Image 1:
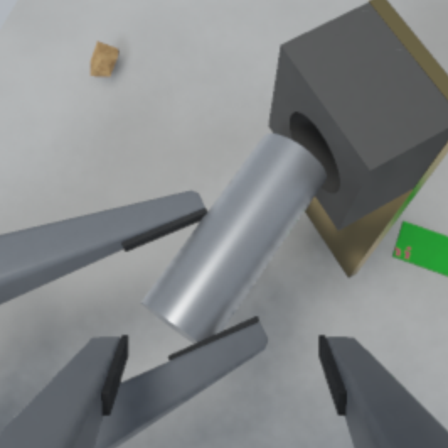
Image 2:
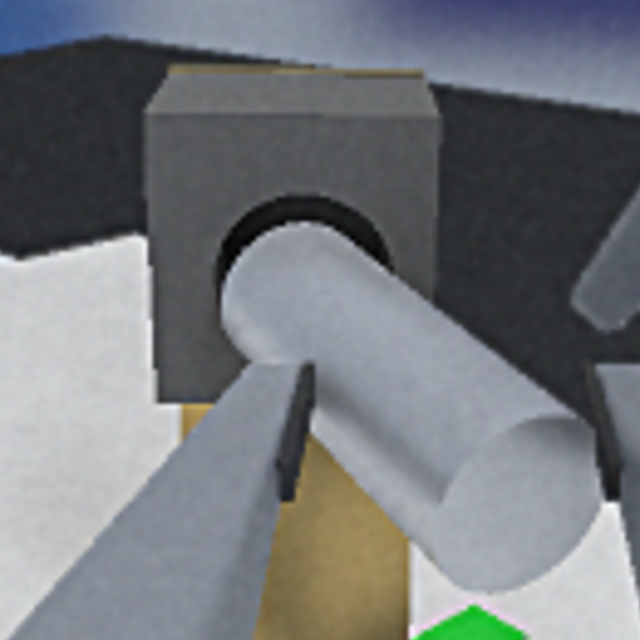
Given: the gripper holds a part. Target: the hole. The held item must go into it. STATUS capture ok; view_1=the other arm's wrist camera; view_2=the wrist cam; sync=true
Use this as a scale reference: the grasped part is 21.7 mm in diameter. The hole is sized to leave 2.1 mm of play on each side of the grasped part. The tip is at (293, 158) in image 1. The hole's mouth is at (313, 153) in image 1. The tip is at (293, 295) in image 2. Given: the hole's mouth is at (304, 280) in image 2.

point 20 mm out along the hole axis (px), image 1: (253, 185)
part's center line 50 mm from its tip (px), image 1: (190, 303)
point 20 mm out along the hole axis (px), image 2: (301, 335)
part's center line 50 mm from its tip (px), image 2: (486, 473)
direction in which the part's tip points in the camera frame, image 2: [-0.51, -0.25, 0.82]
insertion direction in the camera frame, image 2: [-0.09, -0.22, 0.97]
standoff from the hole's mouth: 5.9 mm
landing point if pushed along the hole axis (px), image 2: (294, 280)
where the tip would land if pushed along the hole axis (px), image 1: (311, 149)
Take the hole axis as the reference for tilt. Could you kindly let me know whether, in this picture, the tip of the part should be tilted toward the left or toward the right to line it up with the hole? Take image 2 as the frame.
The tip should be tilted toward the right.
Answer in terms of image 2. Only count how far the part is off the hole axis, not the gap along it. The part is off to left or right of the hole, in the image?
Left
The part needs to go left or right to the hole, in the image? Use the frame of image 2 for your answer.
Right
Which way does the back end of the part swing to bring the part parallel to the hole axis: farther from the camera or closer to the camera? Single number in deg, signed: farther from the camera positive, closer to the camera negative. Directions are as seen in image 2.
-2
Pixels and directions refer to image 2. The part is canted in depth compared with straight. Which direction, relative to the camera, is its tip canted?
Toward the camera
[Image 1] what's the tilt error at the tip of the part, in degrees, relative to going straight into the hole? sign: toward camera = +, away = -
-6°
